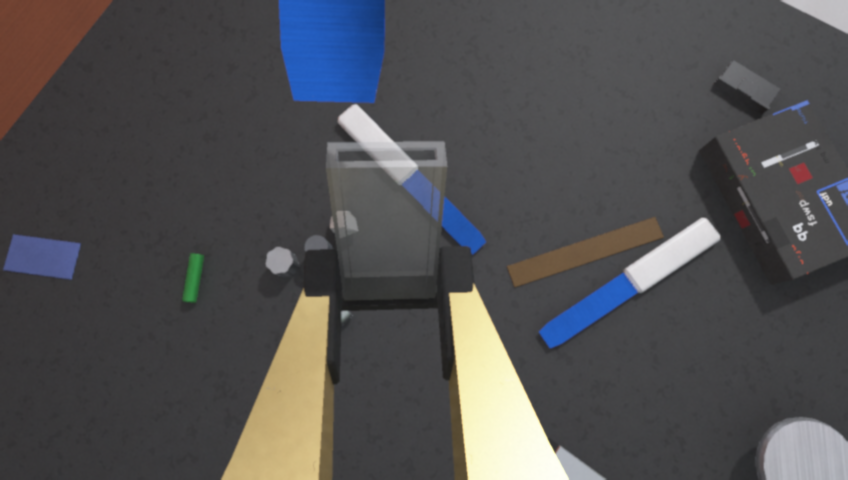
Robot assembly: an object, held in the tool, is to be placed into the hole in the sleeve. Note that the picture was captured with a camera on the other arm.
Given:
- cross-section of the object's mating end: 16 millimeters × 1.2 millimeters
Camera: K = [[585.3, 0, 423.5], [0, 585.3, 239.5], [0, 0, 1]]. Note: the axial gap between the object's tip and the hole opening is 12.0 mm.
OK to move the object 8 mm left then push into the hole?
Not yet. That move goes the wrong way. Swing the object's tail end 4 degrees left and 32 degrees to the near side, pivoting on its leading end. Turn it 2 degrees counterclockwise, as seen from its tail end. Shift the object 8 mm right. Then guide it straight in.
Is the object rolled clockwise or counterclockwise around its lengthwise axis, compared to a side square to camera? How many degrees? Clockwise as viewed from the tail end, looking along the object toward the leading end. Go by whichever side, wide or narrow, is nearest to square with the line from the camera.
clockwise, 6 degrees
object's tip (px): [334, 101]
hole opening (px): [386, 154]
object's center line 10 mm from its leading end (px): [333, 35]
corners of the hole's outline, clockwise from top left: [337, 149], [434, 148], [435, 158], [337, 160]
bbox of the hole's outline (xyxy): [337, 148, 435, 160]
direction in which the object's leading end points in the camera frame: [-0.03, 0.94, 0.33]
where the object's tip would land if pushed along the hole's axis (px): [340, 155]
